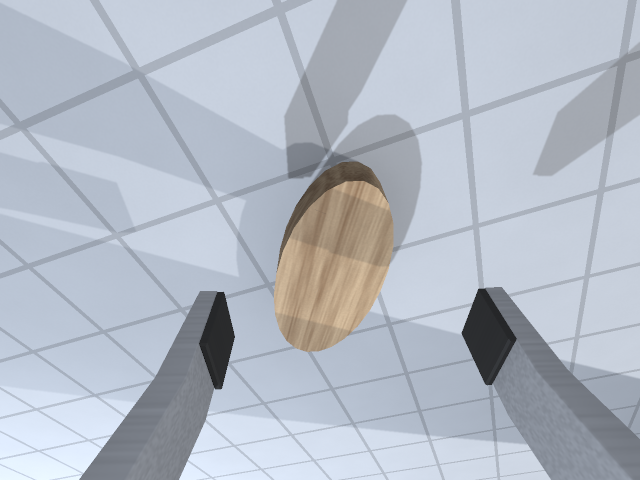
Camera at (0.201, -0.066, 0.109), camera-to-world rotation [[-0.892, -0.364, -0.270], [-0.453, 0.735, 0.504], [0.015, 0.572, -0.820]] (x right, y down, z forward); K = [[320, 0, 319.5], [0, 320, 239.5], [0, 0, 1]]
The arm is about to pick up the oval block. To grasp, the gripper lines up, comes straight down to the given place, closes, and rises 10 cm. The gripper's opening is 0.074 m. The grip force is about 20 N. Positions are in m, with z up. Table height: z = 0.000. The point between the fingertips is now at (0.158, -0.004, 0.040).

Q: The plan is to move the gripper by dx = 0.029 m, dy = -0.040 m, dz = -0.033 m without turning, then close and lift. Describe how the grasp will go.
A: The fingers miss it, and close on air.

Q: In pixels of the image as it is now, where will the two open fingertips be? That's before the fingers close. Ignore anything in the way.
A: (203, 124) and (443, 122)

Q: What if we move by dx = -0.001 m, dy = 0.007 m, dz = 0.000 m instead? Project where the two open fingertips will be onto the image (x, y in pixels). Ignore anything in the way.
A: (225, 329) and (454, 326)
